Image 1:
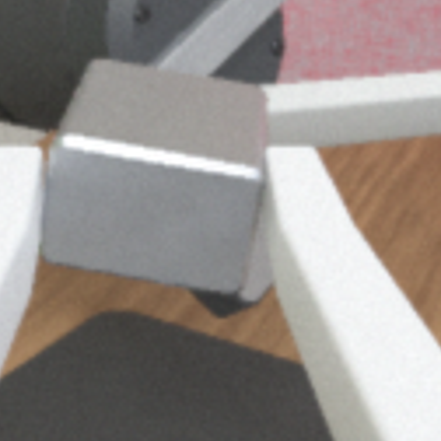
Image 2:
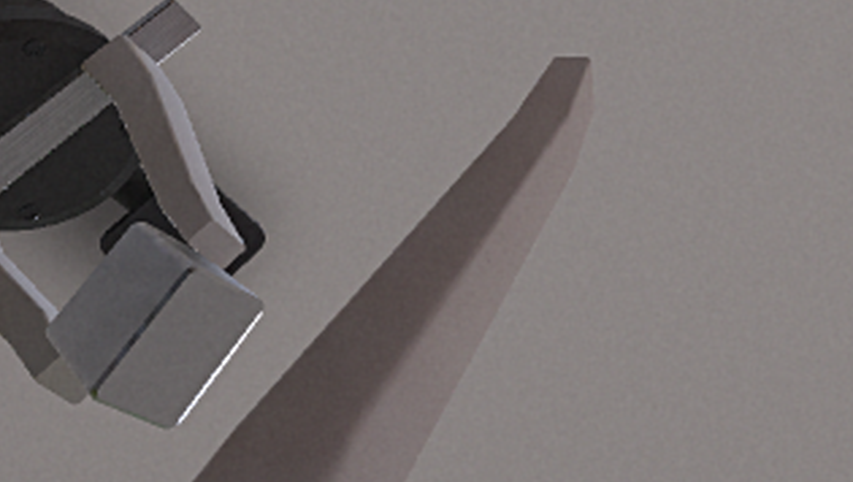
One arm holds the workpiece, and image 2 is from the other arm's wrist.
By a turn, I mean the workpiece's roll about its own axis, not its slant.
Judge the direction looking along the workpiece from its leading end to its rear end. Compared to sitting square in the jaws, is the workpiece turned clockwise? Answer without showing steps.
No
